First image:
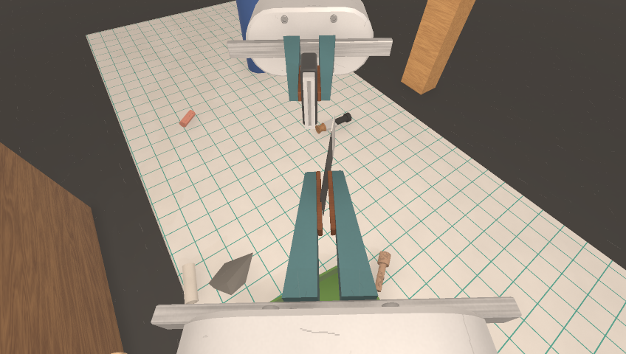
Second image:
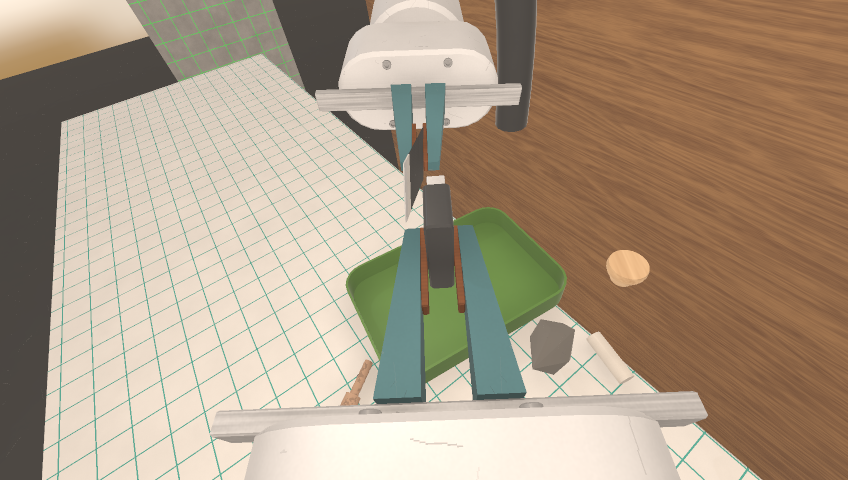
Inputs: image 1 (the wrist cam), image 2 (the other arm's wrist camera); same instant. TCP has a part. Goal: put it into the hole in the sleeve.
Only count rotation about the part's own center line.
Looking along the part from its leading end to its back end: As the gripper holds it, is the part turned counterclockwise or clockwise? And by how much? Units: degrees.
Clockwise, 1°
